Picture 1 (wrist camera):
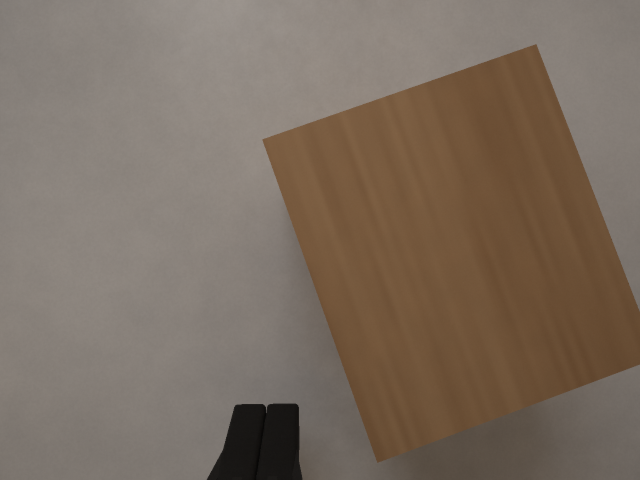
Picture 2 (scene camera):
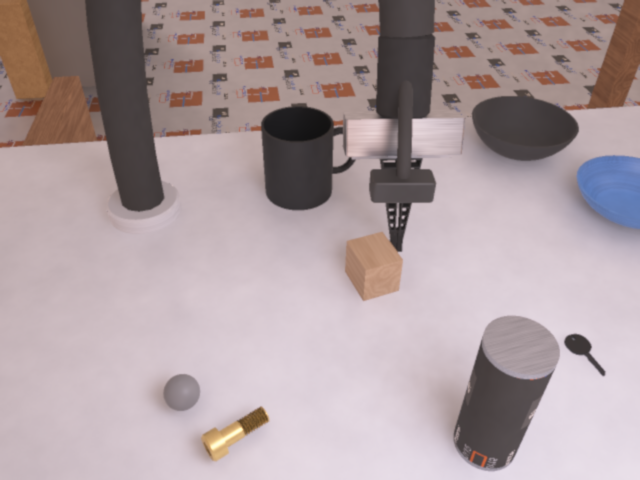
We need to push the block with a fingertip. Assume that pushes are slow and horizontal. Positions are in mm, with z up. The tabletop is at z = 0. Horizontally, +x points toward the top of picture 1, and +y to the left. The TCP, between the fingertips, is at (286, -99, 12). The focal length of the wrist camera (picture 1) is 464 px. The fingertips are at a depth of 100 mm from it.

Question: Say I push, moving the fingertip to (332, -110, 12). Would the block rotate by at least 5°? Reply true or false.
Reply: true

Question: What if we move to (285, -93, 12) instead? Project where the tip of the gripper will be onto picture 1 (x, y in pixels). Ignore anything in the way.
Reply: (238, 426)
